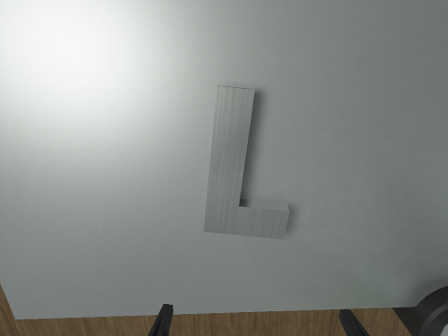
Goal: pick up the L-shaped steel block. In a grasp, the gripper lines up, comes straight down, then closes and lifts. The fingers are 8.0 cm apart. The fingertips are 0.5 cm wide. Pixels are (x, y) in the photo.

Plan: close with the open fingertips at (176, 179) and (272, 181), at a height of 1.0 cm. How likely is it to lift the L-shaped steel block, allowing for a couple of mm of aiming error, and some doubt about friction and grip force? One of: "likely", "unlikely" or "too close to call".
likely
